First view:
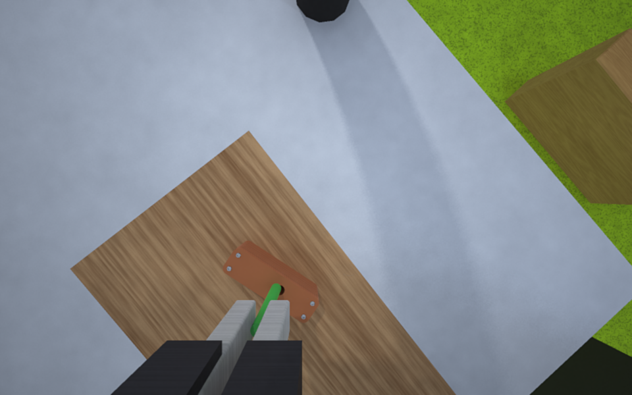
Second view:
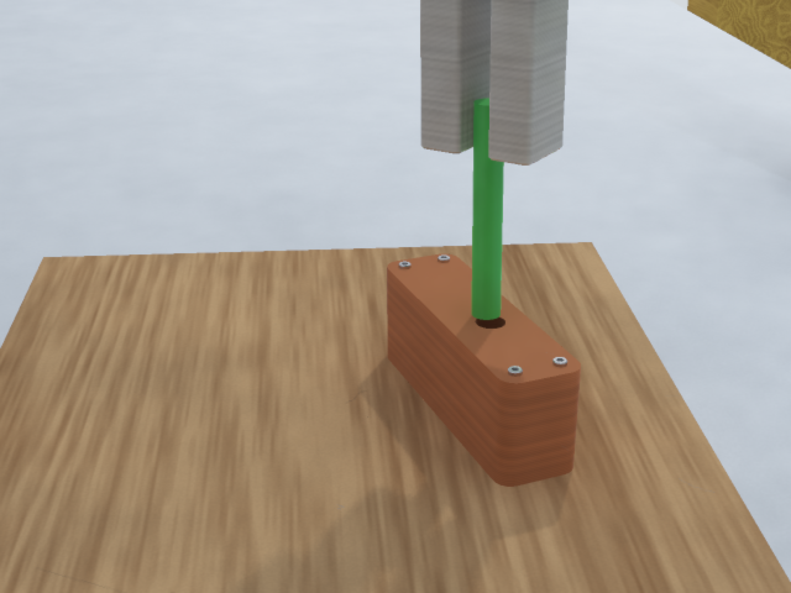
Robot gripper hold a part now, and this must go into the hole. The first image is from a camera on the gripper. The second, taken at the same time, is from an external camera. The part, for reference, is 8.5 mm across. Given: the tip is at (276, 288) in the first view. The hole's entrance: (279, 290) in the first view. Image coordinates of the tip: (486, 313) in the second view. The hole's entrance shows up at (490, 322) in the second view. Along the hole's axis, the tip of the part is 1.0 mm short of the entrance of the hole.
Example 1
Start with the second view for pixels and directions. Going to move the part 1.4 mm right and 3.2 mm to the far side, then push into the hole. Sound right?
Not yet. That move goes the wrong way. Tilt the part's tail end 2° to the near side, pivoting on its tip. Move the part 1.4 mm right and 3.2 mm to the near side. Then guide it straight in.
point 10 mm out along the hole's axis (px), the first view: (278, 295)
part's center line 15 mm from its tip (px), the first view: (272, 295)
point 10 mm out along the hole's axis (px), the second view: (491, 290)
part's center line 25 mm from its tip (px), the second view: (487, 233)
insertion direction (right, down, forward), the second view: [0.00, 0.91, 0.42]
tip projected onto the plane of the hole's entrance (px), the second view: (485, 317)
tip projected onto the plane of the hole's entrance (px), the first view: (276, 287)
